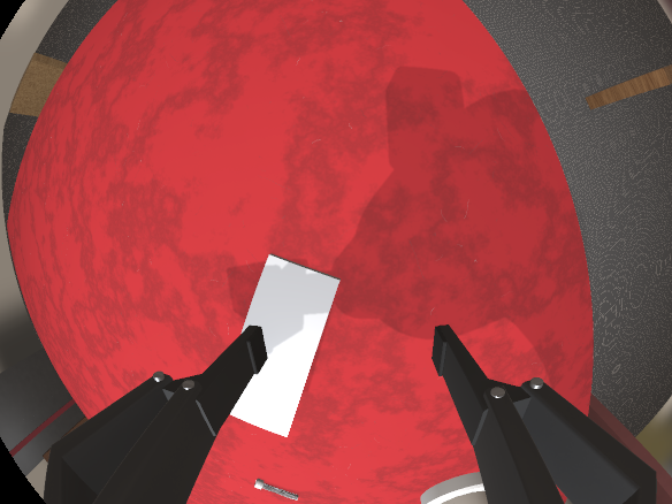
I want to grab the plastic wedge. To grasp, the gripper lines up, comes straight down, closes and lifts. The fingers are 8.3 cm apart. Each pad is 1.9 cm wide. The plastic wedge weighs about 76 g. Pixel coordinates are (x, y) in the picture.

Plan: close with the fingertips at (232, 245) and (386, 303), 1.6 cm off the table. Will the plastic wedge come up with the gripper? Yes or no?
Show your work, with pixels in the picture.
Way in: clear.
Between the pads: nothing. They close 0.9 cm short of it.
Answer: No
